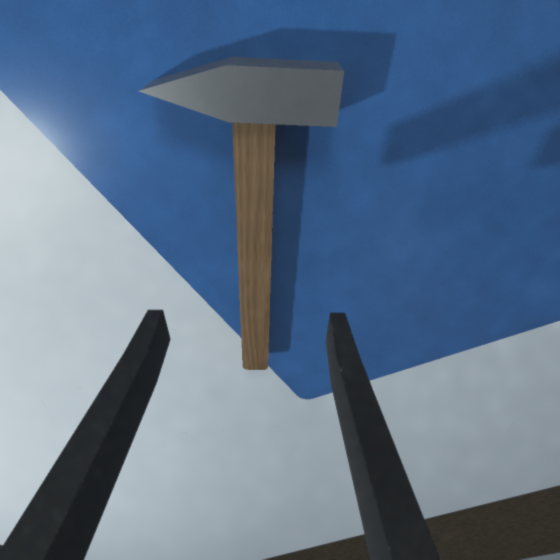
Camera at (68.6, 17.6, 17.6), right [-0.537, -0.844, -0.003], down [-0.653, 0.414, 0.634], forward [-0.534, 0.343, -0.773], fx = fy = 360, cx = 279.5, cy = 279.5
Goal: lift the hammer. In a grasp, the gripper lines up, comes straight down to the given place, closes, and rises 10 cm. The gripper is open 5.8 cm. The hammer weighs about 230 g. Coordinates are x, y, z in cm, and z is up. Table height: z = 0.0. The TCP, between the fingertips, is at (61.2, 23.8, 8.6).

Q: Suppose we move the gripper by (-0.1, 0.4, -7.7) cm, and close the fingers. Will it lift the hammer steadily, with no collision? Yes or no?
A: Yes

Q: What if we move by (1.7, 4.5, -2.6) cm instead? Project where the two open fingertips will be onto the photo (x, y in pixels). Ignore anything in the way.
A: (78, 295) and (211, 298)

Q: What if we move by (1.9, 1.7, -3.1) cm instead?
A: (124, 258) and (263, 261)
